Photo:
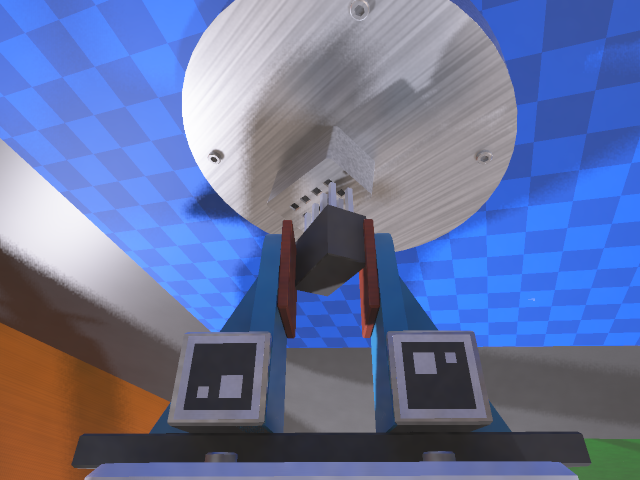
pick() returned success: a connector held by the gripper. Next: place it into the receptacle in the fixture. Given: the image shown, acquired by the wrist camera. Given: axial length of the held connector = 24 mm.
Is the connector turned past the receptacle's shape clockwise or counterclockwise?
counterclockwise
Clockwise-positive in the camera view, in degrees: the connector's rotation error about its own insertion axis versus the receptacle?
-16°
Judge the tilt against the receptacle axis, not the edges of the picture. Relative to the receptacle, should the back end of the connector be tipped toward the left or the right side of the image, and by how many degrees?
Toward the left side, 9 degrees
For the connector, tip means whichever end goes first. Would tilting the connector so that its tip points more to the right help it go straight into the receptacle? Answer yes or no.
yes
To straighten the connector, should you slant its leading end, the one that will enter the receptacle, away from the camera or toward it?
away
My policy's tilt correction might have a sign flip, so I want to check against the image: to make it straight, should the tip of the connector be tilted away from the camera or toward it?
The tip should be tilted away from the camera.
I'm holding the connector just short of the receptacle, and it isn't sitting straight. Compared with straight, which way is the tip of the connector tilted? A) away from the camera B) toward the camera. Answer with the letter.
B
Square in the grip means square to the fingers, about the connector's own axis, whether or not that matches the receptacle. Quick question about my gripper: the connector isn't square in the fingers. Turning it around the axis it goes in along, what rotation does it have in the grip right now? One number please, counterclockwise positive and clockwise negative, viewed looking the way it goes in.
-28°
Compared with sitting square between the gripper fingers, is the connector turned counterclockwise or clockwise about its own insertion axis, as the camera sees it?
Clockwise
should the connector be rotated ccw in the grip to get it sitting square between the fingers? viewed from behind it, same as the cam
yes
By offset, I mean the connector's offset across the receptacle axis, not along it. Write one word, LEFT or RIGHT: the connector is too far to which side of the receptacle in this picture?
RIGHT
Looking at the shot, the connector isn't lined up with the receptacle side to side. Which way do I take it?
Left
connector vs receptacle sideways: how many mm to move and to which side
3.0 mm, left
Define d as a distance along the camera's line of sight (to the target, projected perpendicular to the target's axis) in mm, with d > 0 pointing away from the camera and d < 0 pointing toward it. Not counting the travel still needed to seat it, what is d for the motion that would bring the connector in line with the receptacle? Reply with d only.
4.3
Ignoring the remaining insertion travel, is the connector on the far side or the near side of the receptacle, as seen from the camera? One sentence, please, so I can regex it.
It is on the near side.
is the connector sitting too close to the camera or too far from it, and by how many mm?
too close to the camera, 4.3 mm
